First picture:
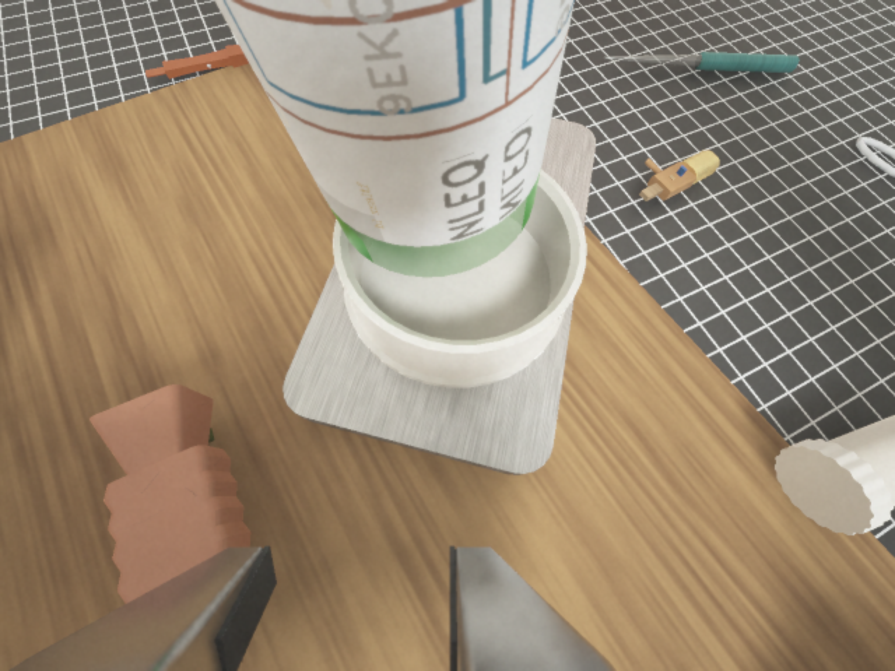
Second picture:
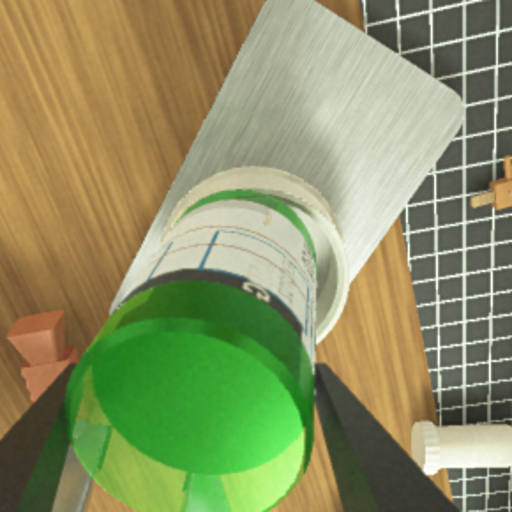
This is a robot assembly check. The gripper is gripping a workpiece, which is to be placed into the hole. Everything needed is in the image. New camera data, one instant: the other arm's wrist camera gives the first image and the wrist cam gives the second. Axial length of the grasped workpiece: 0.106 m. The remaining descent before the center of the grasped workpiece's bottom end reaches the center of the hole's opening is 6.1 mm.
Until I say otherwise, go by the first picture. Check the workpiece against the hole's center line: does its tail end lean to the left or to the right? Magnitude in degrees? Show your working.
Leading end at (434, 194)
30 mm back along its center line: (419, 94)
If it were straight, that would be at (435, 89)
The difference has a component of 16.3 px to the left
At about 4.85 px/mm, that's 16.3 / 4.85 = 3.4 mm
Its tail end leans asin(3.4 / 30) = 7° that way, so its leading end points to the right
Answer: Left, 7 degrees
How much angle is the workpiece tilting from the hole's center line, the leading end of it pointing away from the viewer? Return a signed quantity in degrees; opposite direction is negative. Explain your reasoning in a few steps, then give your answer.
Leading end at (434, 194)
30 mm back along its center line: (419, 94)
If it were straight, that would be at (435, 89)
The difference has a component of 4.7 px toward the viewer
At about 3.32 px/mm, that's 4.7 / 3.32 = 1.4 mm
Its tail end leans asin(1.4 / 30) = 3° that way, so its leading end points away from the viewer
Answer: 3
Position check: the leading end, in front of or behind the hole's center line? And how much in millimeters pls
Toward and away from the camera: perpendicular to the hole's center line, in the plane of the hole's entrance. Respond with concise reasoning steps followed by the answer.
The first picture: leading end at (434, 194), hole at (461, 233)
The second picture: leading end at (239, 264), hole at (252, 284)
Let g be the gap along the axis, d the offset away from the first picture's camera, and s the offset to the right in the first picture
s ≈ -7.9 mm
In the first picture it looks 9.9 mm out along the axis: 0.61 g + 0.79 d + 0.05 s = 9.9
In the second picture it looks -7.7 mm out along the axis: 0.37 g - 0.86 d + 0.36 s = -7.7
Solving: g = 6.1 mm, d = 8.3 mm
Answer: Behind, 8.3 mm
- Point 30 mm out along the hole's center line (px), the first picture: (470, 146)
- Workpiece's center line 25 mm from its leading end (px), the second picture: (231, 290)
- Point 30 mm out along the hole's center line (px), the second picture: (255, 317)
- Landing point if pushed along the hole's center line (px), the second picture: (239, 258)
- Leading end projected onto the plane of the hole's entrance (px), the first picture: (434, 208)
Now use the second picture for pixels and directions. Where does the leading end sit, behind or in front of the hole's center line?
In front
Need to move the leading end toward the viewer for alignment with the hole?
No
